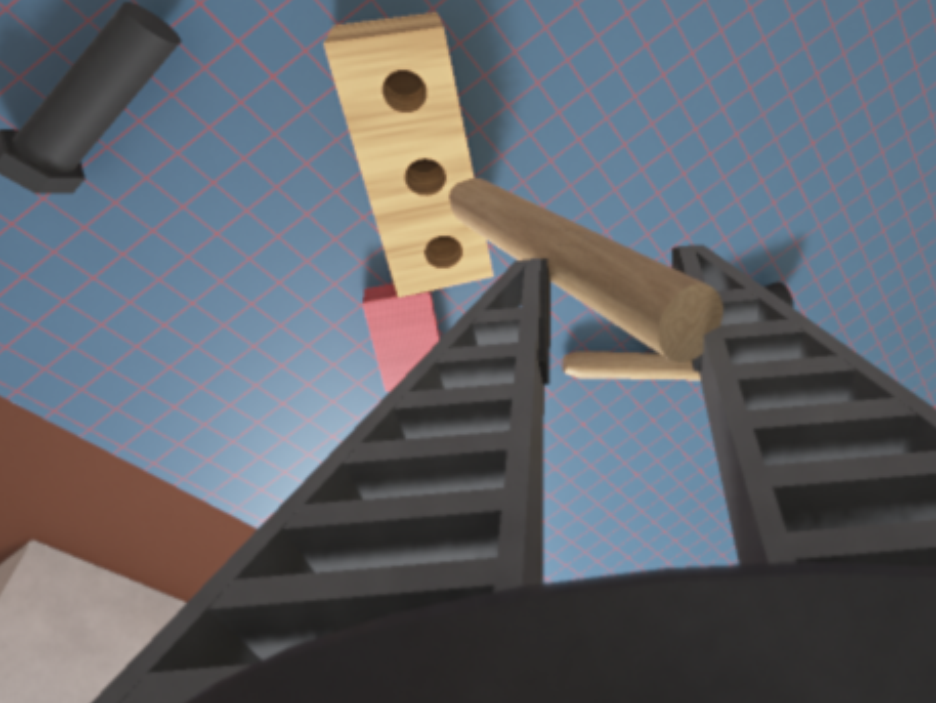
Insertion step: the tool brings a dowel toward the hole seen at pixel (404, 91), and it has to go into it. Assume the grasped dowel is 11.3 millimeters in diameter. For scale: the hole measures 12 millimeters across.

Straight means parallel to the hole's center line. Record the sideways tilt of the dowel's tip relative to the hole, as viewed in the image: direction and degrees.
Left, 17°
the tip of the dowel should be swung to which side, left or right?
right
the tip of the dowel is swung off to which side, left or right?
left
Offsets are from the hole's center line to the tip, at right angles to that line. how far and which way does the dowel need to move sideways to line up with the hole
10.3 mm left
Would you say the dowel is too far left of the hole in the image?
No
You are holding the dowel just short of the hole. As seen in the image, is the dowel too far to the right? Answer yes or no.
Yes
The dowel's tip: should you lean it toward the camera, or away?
toward
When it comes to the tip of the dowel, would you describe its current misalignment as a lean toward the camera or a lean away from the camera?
Away
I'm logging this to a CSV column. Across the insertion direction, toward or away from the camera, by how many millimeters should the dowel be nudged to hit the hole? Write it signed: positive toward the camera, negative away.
17.0
